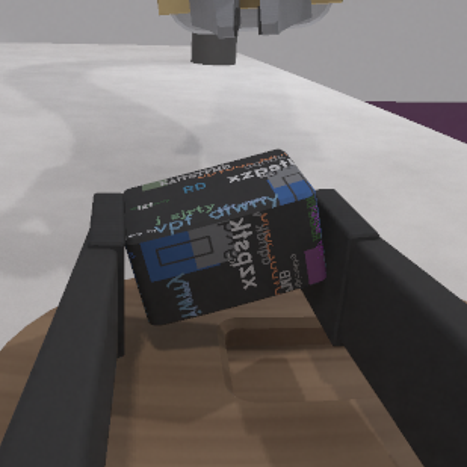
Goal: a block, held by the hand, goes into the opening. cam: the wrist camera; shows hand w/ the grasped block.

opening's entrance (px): (325, 354)
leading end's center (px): (230, 275)
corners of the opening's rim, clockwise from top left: (223, 321), (392, 317), (437, 386), (236, 397)
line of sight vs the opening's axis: 58 deg
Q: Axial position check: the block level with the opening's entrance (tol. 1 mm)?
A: no
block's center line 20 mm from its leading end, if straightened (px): (237, 191)
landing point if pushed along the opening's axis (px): (224, 331)
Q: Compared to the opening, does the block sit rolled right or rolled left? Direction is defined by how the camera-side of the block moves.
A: right
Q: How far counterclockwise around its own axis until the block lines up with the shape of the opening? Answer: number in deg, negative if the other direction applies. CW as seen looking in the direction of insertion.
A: -4
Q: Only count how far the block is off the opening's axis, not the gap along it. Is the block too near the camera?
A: No
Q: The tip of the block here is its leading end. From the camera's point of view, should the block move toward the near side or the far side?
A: Toward the near side.
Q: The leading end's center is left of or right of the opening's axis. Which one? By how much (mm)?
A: left, 23.8 mm
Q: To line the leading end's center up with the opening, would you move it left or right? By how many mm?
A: right, 23.8 mm
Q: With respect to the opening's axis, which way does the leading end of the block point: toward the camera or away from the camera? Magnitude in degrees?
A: away, 11 deg
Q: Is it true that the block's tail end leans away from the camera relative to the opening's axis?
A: no
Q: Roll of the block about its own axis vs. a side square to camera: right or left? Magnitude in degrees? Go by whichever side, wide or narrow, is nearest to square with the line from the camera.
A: right, 3 deg
